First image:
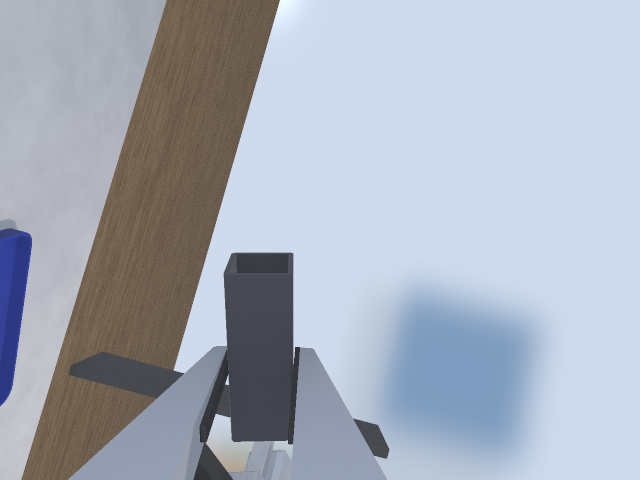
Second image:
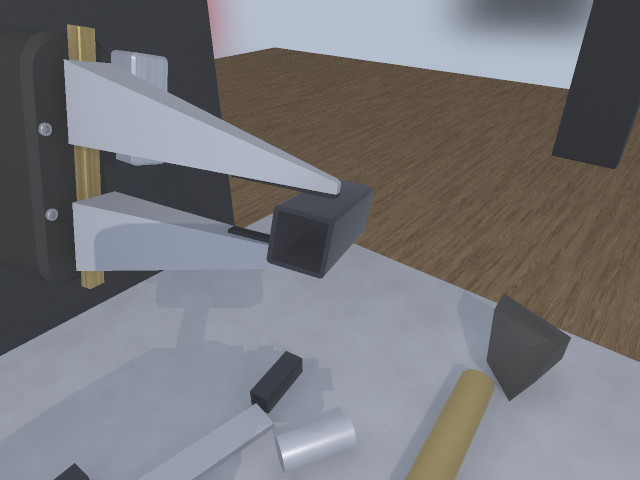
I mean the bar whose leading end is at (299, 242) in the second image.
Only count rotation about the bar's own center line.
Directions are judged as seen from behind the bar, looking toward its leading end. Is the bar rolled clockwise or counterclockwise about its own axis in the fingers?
Counterclockwise

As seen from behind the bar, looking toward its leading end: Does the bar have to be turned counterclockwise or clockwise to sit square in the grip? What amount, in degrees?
Clockwise, 2°

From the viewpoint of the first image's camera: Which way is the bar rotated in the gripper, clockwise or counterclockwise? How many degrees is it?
Counterclockwise, 2°

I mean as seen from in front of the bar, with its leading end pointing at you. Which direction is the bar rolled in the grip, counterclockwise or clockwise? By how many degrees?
Clockwise, 2°
